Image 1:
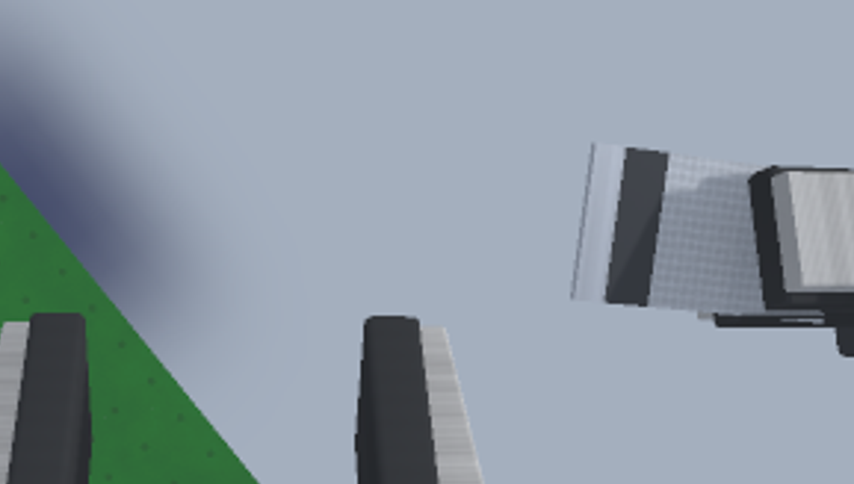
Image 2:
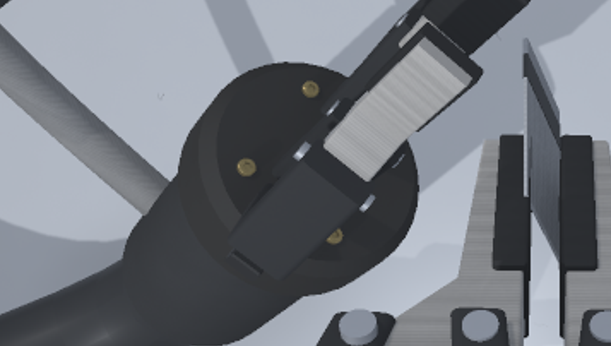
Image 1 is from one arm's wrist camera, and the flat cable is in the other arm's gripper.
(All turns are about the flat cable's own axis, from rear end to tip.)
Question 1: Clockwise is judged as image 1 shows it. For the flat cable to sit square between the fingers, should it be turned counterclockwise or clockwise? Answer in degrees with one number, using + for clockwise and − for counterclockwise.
-19

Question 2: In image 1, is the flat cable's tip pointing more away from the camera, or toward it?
Toward

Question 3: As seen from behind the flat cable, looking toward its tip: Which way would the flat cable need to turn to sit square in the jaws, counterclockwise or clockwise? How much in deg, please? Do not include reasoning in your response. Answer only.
Clockwise, 19°

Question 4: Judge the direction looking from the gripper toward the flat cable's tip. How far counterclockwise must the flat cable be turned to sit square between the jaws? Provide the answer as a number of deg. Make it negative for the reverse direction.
-19
